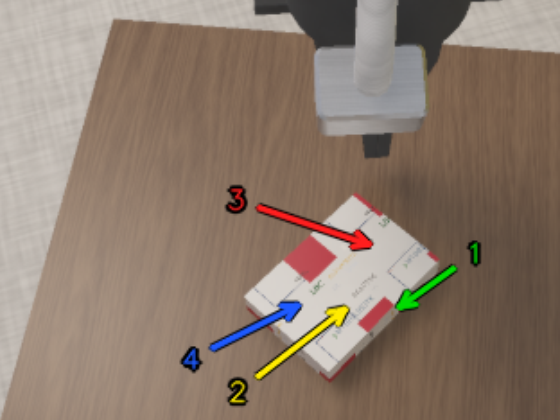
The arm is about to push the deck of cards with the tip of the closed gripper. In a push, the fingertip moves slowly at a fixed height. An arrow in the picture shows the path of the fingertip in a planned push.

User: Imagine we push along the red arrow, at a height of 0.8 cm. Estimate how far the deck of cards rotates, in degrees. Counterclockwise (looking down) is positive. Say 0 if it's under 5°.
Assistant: -34
